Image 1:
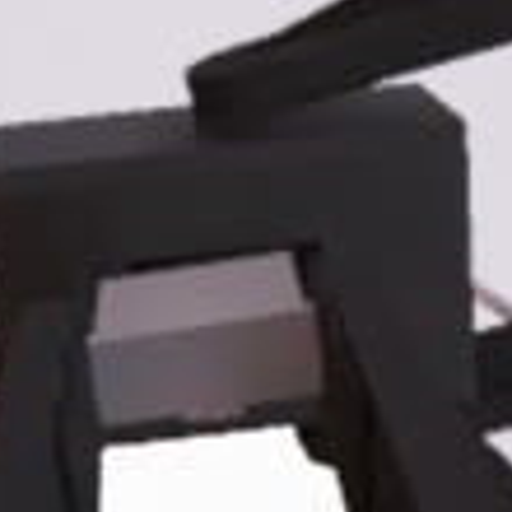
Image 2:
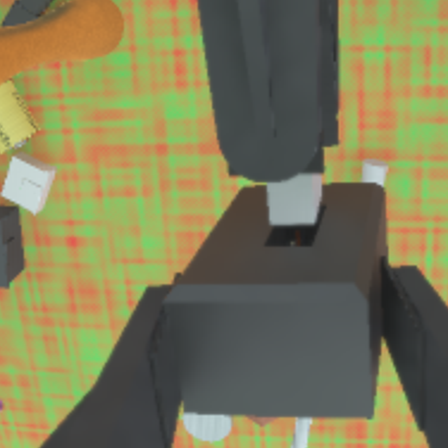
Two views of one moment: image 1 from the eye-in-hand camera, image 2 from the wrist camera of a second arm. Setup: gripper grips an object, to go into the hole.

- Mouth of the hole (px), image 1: (228, 290)
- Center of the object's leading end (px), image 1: (200, 301)
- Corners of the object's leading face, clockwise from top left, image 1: (100, 280), (288, 250), (298, 321), (113, 351)
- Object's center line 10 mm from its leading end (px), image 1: (203, 333)
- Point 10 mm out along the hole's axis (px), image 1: (238, 320)
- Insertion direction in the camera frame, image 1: [-0.14, -0.26, 0.95]
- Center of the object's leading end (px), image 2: (297, 208)
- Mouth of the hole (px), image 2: (297, 224)
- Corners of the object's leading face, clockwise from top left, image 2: (282, 195), (322, 193), (315, 224), (270, 225)
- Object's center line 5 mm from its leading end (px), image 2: (296, 185)
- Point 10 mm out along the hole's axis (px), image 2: (292, 177)
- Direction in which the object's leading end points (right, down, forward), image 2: [0.07, 0.94, 0.33]
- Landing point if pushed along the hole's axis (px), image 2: (298, 218)
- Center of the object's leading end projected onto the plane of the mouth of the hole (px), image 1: (198, 295)
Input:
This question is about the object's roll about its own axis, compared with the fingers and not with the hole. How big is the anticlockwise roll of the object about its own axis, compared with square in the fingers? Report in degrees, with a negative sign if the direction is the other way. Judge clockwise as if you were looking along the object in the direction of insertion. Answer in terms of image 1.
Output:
4
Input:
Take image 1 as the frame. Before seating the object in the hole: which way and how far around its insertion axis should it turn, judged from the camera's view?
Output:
clockwise 4°
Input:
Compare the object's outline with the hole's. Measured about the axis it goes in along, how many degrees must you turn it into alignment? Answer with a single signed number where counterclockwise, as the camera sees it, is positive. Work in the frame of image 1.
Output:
-4 degrees
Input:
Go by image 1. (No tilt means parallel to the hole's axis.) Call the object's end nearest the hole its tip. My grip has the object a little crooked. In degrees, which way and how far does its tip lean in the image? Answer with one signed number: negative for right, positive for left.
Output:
-3°
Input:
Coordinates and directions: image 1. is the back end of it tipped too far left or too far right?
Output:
left
